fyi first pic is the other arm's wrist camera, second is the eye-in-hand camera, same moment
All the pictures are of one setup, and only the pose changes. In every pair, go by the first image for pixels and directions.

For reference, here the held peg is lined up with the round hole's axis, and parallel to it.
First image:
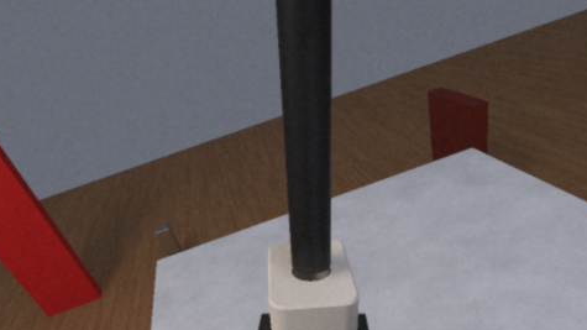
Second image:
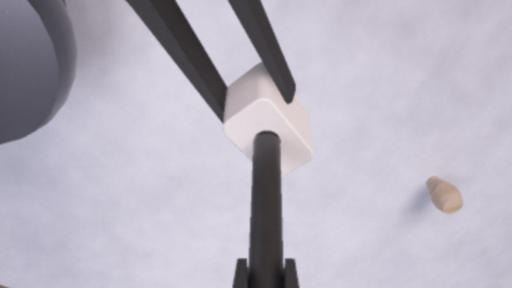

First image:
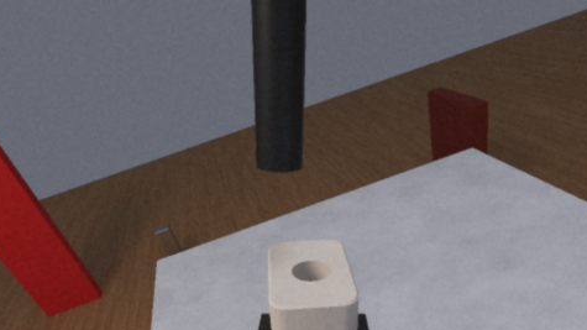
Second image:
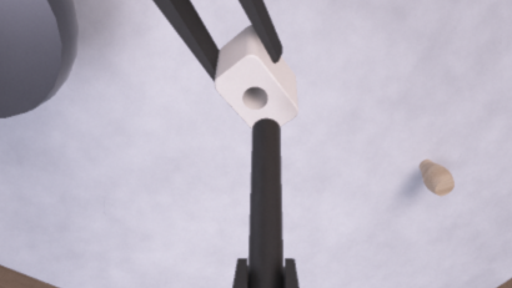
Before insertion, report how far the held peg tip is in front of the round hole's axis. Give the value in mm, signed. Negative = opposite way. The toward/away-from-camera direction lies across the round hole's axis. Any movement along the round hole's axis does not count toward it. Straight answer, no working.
1.0
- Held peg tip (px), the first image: [279, 166]
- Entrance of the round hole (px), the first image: [311, 270]
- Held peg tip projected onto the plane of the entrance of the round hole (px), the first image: [287, 273]
